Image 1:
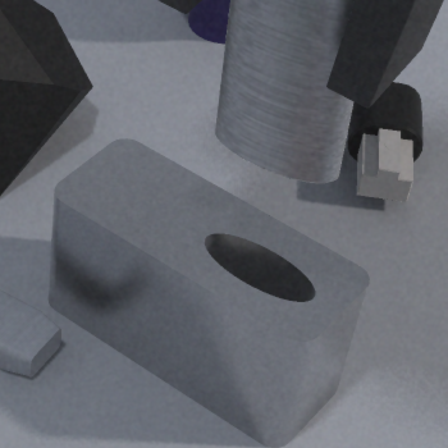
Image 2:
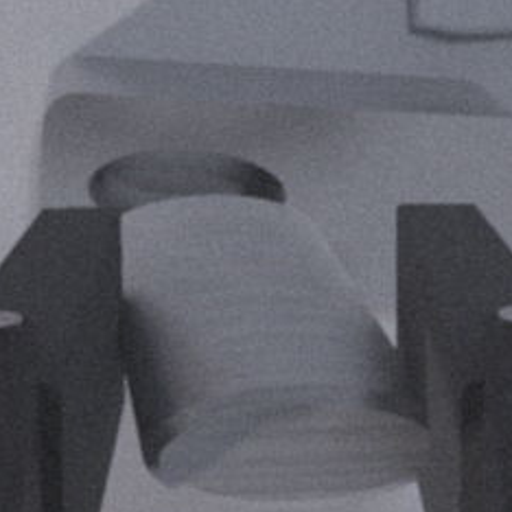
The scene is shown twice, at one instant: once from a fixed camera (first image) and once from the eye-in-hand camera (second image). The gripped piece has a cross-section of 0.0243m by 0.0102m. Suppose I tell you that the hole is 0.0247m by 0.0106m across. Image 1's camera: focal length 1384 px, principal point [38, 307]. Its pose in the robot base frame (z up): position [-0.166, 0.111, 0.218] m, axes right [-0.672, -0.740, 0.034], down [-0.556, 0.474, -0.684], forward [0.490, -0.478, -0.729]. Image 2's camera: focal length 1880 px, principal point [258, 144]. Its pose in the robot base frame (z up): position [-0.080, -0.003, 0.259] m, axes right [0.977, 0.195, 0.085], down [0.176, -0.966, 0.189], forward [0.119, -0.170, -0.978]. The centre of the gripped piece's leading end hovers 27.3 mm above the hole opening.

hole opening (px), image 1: [259, 266]
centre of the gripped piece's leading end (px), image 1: [275, 158]
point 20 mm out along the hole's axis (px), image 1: [275, 188]
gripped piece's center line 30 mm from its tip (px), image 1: [298, 10]
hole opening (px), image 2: [187, 191]
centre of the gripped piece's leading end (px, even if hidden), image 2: [208, 237]
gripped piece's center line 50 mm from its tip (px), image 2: [275, 394]
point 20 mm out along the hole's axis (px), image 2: [195, 229]
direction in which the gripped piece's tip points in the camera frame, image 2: [-0.14, -0.21, 0.97]
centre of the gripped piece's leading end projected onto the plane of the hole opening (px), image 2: [195, 185]
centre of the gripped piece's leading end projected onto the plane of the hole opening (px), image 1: [252, 266]

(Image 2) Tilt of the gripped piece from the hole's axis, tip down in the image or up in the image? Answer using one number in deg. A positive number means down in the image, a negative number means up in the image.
-2

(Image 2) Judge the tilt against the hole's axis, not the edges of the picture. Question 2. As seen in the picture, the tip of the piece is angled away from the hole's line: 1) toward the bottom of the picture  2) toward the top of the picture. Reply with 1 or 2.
2

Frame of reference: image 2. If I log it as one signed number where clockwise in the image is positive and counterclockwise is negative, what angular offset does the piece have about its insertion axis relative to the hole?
-4°

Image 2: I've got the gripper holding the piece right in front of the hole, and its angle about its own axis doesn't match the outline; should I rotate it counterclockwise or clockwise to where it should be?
Rotate it 4° clockwise.

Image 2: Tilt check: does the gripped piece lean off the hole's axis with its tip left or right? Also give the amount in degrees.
left, 3°

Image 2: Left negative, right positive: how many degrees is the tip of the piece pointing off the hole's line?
-3°
